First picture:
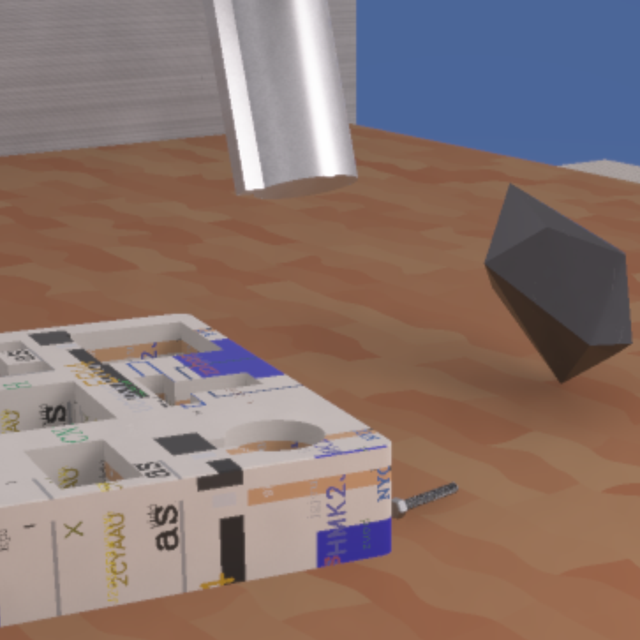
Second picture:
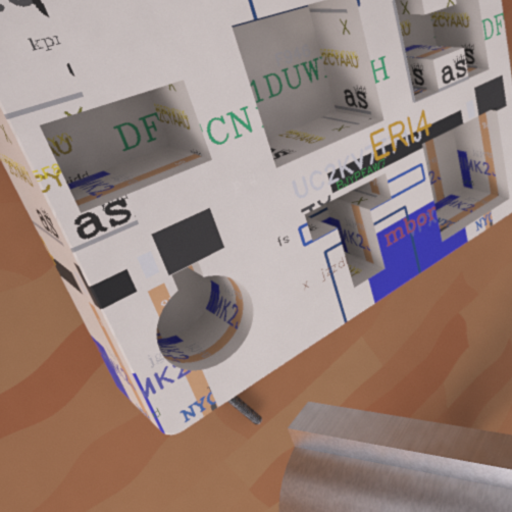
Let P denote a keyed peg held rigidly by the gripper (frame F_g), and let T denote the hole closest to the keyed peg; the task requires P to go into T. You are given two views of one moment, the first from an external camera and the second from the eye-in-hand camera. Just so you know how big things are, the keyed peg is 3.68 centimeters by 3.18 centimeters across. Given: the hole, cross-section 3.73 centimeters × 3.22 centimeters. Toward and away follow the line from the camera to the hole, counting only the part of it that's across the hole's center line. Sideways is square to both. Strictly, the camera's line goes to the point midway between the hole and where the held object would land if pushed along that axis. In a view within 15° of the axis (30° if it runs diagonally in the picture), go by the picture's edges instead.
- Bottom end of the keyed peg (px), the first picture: x=305, y=187
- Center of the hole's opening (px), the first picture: x=275, y=435
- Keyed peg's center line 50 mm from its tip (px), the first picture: x=277, y=22
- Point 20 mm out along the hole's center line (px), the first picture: x=273, y=374
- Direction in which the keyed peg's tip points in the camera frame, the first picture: [0.17, 0.99, 0.01]
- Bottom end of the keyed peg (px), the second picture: x=323, y=478
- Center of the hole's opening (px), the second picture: x=207, y=323
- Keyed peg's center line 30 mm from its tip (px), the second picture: x=435, y=502
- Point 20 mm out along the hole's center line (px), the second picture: x=237, y=343
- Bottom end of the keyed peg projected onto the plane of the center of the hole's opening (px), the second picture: x=177, y=360
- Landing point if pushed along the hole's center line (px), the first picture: x=309, y=443

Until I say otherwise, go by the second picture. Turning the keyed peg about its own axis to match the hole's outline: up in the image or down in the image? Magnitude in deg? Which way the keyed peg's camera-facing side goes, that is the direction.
Up, 1°

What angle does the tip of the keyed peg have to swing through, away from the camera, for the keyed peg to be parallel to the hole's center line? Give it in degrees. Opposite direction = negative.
9

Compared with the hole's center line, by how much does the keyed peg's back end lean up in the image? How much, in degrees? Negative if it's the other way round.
20

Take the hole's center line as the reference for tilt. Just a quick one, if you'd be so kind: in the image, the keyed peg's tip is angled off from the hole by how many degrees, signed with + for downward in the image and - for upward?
+20°

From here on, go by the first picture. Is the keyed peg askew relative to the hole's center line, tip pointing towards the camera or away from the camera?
Towards

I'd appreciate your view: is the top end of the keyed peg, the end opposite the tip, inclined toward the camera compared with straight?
No

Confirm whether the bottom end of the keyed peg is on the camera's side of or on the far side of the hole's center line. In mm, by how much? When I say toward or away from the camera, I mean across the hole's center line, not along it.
Camera's side, 9.2 mm

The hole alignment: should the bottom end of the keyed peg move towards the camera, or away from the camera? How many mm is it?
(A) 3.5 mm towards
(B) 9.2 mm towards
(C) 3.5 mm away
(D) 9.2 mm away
D

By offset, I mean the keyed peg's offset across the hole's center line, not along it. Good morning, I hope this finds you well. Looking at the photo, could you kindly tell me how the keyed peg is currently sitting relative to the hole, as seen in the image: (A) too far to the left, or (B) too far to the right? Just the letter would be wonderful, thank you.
B
